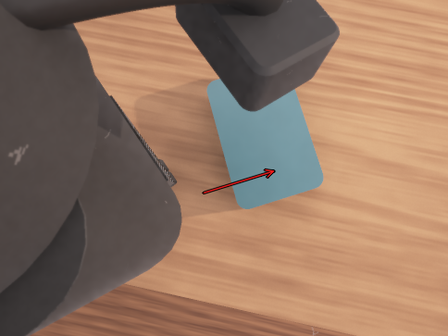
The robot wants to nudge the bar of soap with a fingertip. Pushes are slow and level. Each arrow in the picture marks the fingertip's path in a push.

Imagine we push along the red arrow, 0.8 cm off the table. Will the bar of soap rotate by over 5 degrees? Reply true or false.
true
